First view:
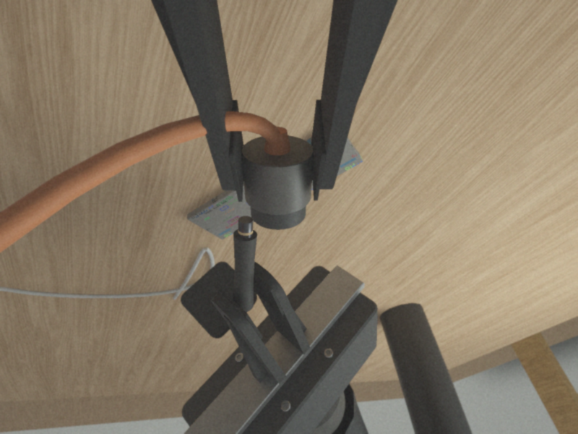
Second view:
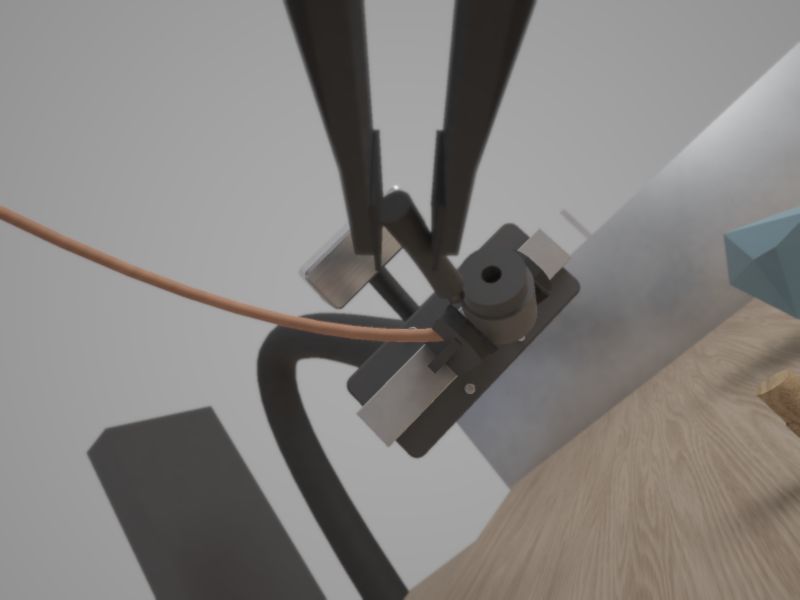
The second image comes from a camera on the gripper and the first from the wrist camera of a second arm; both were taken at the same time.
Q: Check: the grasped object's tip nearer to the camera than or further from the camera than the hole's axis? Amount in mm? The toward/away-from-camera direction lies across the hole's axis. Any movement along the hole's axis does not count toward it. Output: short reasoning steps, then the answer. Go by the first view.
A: The first view: tip at (245, 219), hole at (278, 212)
The second view: tip at (456, 295), hole at (491, 274)
Let g be the gap along the axis, d the offset away from the first view's camera, and s the offset to the right in the first view
s ≈ -11.3 mm
In the first view it looks 2.2 mm out along the axis: 0.81 g - 0.59 d - 0.03 s = 2.2
In the second view it looks -10.6 mm across the axis (right is positive): 0.53 d + 0.85 s = -10.6
Solving: g = 0.9 mm, d = -1.9 mm
Final answer: 1.9 mm nearer
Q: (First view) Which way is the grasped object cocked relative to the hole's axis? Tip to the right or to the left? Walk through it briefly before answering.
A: Tip at (245, 219)
30 mm back along its center line: (243, 285)
If it were straight, that would be at (251, 279)
The difference has a component of 7.2 px to the left
At about 2.57 px/mm, that's 7.2 / 2.57 = 2.8 mm
Its tail end leans asin(2.8 / 30) = 5° that way, so its tip points to the right
Final answer: Right
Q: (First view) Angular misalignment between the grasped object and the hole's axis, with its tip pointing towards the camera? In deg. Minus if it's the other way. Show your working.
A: Tip at (245, 219)
30 mm back along its center line: (243, 285)
If it were straight, that would be at (251, 279)
The difference has a component of 6.1 px nearer to the camera
At about 1.92 px/mm, that's 6.1 / 1.92 = 3.2 mm
Its tail end leans asin(3.2 / 30) = 6° that way, so its tip points further from the camera
Final answer: -6
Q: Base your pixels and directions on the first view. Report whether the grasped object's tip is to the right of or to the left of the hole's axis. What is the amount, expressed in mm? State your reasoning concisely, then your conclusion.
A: Tip at (245, 219), hole at (278, 212)
Gap along the axis ≈ 0.9 mm
Pushed straight in, it lands at (245, 217)
Its miss has a component of 32.9 px to the left
Scale that way ≈ 2.91 px/mm
Offset = 32.9 / 2.91 = 11.3 mm
Final answer: 11.3 mm left
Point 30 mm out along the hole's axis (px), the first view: (279, 272)
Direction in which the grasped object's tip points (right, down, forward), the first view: [0.09, -0.86, -0.50]
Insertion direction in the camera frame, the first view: [0.01, -0.80, -0.60]
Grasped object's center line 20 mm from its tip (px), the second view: (429, 257)
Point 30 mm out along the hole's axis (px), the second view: (473, 206)
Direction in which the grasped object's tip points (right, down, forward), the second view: [0.43, 0.46, 0.78]
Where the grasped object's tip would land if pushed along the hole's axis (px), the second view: (457, 297)
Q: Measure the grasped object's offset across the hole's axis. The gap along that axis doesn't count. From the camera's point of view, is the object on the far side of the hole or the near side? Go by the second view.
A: The near side
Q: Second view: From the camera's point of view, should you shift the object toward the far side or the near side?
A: The far side
